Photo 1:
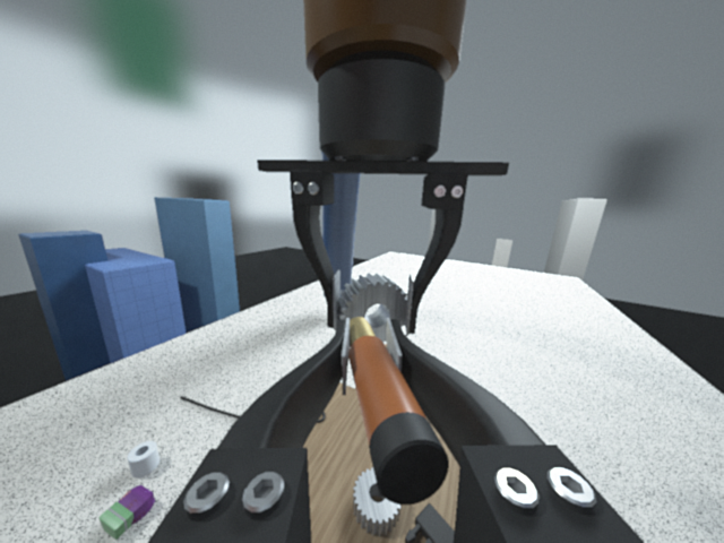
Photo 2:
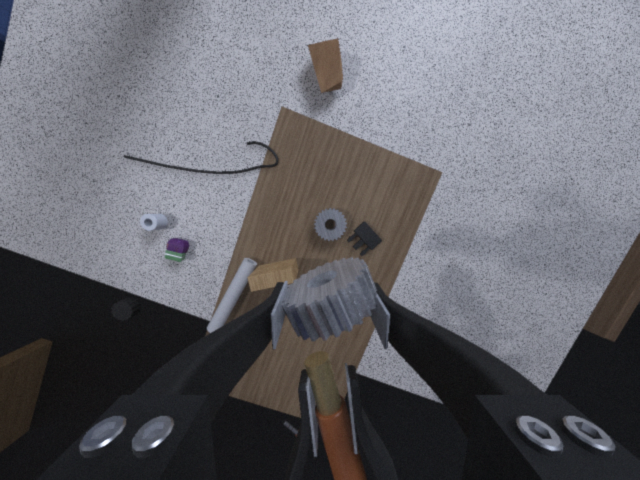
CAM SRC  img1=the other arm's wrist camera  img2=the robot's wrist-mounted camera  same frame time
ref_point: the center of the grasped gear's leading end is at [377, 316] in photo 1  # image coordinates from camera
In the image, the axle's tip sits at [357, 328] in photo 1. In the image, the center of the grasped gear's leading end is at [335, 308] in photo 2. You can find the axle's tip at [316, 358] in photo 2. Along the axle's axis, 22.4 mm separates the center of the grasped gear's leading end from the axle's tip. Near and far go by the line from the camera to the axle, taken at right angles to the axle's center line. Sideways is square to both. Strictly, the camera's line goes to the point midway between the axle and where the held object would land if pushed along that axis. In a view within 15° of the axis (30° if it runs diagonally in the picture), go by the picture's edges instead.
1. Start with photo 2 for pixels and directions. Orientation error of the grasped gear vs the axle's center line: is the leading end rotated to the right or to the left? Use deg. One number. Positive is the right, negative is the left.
9

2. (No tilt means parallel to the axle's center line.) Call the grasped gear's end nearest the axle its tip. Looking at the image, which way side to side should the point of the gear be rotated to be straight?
Left

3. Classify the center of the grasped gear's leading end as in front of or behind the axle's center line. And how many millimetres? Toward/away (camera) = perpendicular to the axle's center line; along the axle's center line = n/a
behind, 0.3 mm

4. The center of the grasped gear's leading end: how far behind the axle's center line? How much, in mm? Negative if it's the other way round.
0.3

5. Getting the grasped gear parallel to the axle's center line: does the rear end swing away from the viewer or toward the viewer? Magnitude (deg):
away, 7 degrees
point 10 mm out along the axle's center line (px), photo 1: [354, 321]
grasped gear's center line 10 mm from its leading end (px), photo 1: [372, 309]
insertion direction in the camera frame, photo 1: [0.17, 0.18, -0.97]
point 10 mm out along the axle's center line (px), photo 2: [311, 340]
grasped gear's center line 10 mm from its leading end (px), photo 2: [327, 291]
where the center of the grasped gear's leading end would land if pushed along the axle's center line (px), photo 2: [346, 348]
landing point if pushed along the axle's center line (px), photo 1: [387, 330]

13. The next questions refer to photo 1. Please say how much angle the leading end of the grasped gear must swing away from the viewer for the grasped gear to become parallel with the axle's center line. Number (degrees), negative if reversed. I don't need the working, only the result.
-11

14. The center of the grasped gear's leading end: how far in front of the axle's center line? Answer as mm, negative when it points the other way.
-9.6

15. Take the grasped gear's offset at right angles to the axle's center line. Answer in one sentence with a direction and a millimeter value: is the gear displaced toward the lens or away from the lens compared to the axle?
It is displaced 9.6 mm away from the lens.
